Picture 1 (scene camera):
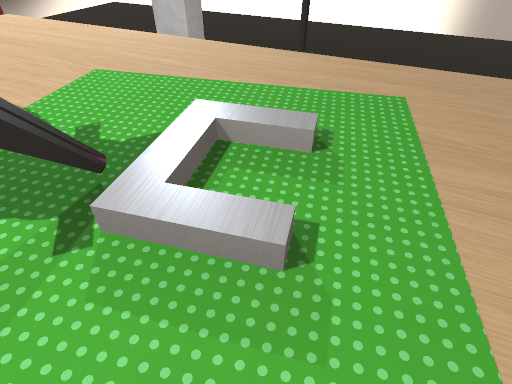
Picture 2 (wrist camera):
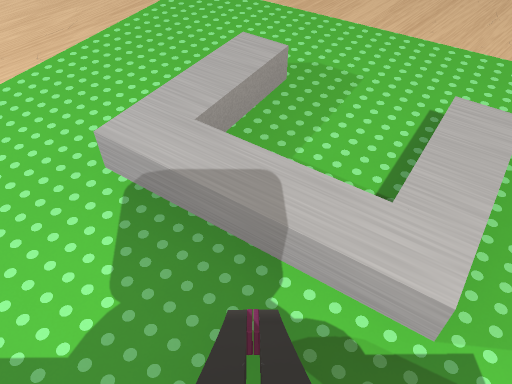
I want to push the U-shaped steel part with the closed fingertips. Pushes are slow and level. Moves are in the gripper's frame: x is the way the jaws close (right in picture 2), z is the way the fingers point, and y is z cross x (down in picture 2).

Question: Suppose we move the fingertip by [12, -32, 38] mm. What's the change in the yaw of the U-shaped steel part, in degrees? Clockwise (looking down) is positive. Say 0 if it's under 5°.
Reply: 0
